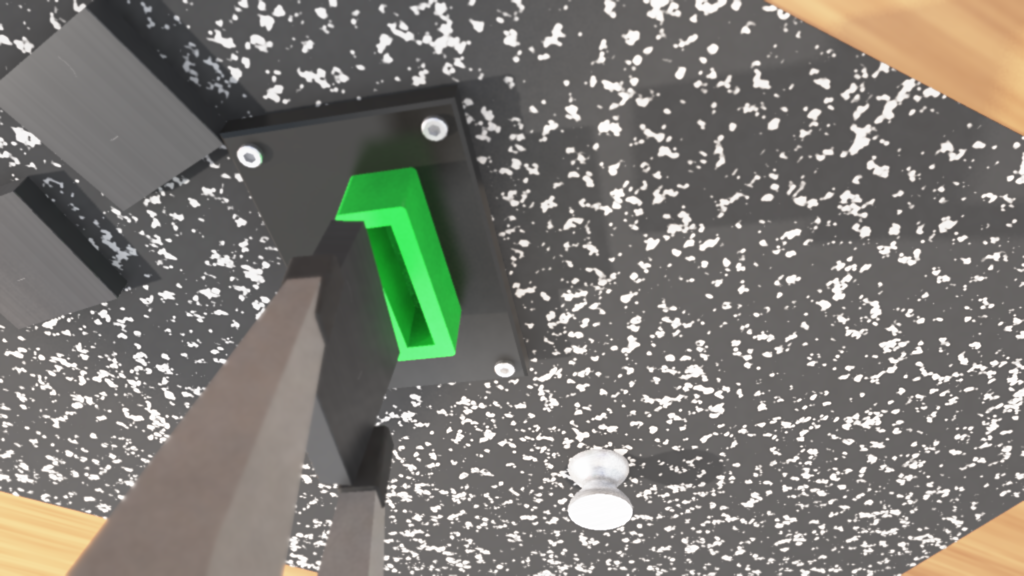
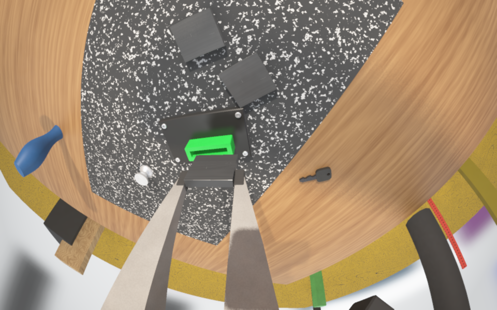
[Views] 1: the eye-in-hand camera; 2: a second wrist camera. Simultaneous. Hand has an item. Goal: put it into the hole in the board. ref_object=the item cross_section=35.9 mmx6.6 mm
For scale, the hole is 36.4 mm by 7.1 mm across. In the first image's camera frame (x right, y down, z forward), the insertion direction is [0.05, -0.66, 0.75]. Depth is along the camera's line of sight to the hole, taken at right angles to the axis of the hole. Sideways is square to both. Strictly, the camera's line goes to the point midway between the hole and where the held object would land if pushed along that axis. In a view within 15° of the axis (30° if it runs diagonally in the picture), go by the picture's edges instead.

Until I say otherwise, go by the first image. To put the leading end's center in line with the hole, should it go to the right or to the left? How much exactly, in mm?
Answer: 6.4 mm right
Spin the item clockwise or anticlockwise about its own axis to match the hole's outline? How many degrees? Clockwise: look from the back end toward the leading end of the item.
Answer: 5° anticlockwise
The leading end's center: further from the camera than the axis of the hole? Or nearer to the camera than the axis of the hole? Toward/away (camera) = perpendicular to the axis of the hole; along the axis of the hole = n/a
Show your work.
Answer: The first image: leading end at [368, 290], hole at [399, 290]
The second image: leading end at [216, 157], hole at [208, 152]
Let g be the gap along the axis, d the offset away from the first image's camera, and s the offset to the right in the first image
s ≈ -6.4 mm
In the first image it looks 1.4 mm out along the axis: 0.68 g + 0.73 d + 0.02 s = 1.4
In the second image it looks 8.3 mm across the axis (right is positive): -1.0 d + 0.07 s = 8.3
Solving: g = 11.6 mm, d = -8.7 mm
So: nearer
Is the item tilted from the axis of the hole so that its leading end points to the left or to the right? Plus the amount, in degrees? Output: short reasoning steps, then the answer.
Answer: Leading end at [368, 290]
30 mm back along its center line: [320, 401]
If it were straight, that would be at [336, 402]
The difference has a component of 16.2 px to the left
At about 5.74 px/mm, that's 16.2 / 5.74 = 2.8 mm
Its back end leans asin(2.8 / 30) = 5° that way, so its leading end points to the right
So: 5° right
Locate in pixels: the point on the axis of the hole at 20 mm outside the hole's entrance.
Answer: [384, 354]
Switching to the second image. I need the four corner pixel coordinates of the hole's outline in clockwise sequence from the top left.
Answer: [189, 151], [226, 147], [228, 154], [191, 157]
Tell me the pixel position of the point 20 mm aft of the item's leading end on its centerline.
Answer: [212, 171]
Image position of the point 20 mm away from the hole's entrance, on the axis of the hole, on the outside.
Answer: [203, 166]
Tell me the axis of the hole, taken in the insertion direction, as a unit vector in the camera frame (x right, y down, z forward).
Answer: [0.03, -0.59, 0.80]
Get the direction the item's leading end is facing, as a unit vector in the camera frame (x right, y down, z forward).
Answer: [0.02, -0.51, 0.86]
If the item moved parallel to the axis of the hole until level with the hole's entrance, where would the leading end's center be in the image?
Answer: [219, 150]
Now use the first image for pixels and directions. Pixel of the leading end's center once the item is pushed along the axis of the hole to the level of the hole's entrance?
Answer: [378, 255]
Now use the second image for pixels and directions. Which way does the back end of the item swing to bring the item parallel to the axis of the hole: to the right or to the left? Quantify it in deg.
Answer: 2° right
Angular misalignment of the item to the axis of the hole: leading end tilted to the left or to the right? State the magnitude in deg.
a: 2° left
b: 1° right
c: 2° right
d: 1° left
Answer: c
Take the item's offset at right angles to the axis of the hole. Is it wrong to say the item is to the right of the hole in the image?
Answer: No
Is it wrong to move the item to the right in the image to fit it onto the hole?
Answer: Yes
